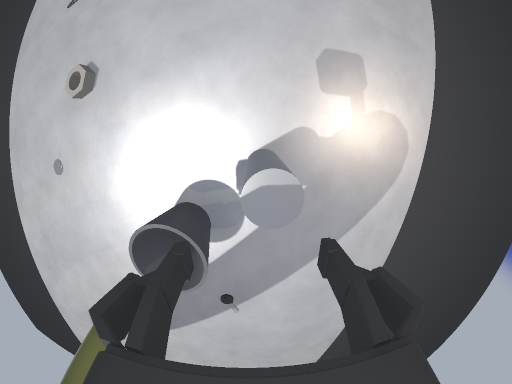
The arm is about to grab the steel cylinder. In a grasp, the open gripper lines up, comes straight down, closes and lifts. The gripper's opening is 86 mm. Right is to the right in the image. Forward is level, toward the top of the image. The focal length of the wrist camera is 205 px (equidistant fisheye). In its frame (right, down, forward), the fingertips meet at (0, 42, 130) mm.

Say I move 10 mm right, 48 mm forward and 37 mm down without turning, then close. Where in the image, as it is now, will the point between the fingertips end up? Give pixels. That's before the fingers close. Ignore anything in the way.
(267, 170)

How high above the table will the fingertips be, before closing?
64 mm

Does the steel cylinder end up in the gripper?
Yes

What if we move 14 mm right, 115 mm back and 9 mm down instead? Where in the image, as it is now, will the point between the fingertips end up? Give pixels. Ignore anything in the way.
(268, 336)

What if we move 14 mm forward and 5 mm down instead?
(255, 234)

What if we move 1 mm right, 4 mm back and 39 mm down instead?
(255, 232)

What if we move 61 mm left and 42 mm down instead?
(184, 225)

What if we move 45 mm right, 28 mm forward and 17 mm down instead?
(319, 206)

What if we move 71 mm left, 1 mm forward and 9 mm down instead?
(159, 243)

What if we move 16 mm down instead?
(255, 243)
